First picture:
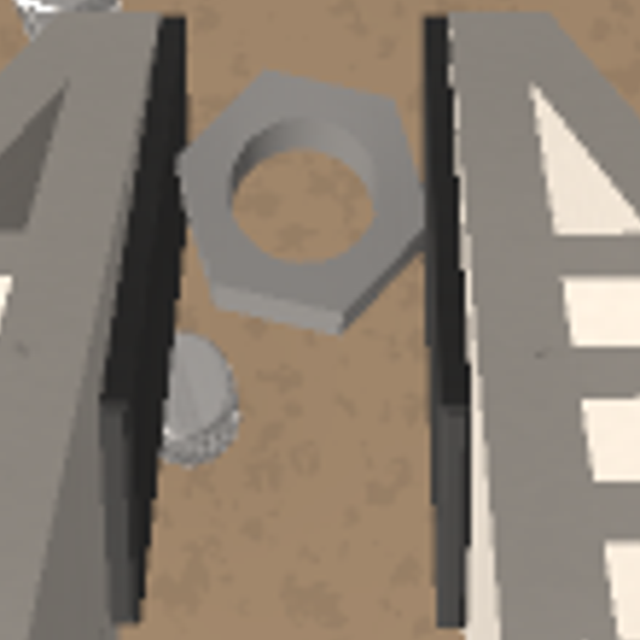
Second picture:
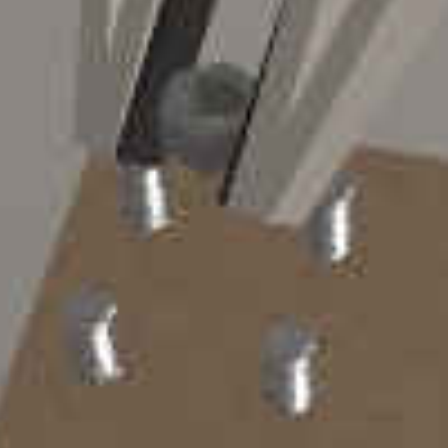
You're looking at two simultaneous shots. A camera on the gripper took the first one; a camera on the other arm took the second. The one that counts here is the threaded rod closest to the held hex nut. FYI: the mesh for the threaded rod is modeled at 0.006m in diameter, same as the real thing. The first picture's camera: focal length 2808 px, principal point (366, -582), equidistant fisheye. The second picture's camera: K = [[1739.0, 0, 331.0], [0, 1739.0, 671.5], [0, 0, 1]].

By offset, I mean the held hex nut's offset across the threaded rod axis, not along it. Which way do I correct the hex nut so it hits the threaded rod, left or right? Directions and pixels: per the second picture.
right
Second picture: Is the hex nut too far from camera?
Yes
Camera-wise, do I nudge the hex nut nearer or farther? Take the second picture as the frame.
nearer
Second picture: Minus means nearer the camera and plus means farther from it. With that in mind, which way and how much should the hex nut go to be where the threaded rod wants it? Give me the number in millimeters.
-1.7 mm
